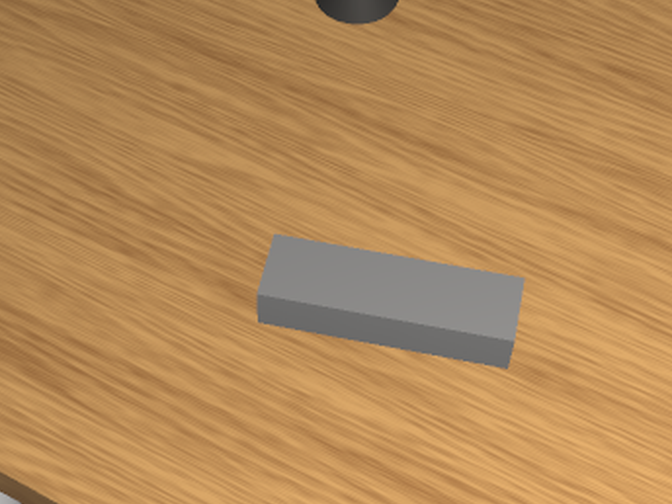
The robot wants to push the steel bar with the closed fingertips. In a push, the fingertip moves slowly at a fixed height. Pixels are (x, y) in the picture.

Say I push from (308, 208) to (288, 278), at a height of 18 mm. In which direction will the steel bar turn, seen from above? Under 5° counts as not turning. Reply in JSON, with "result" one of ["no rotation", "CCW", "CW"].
{"result": "CCW"}
